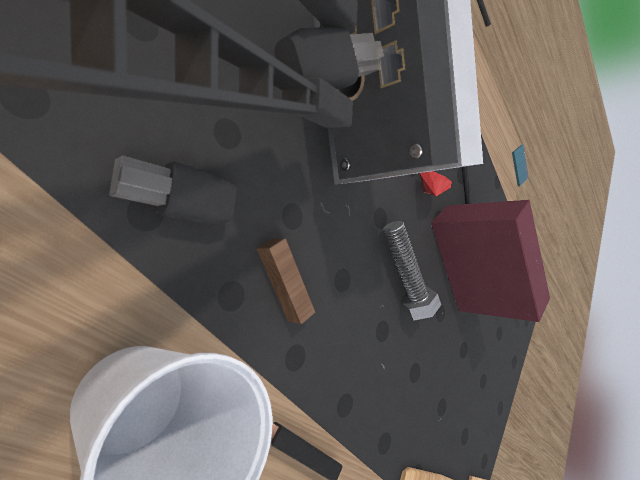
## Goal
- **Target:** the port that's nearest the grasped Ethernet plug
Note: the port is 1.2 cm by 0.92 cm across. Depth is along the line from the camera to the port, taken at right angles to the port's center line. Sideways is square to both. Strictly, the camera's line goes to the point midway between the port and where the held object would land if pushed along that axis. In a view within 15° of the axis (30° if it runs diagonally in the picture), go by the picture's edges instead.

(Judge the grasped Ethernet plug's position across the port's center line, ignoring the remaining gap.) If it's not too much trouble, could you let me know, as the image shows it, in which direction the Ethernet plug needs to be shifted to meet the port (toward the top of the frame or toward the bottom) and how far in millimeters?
Toward the bottom of the frame, 2 mm

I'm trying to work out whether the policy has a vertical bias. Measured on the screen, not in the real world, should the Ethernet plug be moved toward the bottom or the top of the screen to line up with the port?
Bottom

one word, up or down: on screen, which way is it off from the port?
up

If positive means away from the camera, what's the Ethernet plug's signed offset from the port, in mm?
+5 mm

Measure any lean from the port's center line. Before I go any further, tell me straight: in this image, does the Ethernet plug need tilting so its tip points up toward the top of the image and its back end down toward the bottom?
No

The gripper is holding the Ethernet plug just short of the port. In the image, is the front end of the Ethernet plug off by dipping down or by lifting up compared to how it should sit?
up

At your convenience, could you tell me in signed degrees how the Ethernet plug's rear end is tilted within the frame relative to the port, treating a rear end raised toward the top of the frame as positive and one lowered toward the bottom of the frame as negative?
-11°
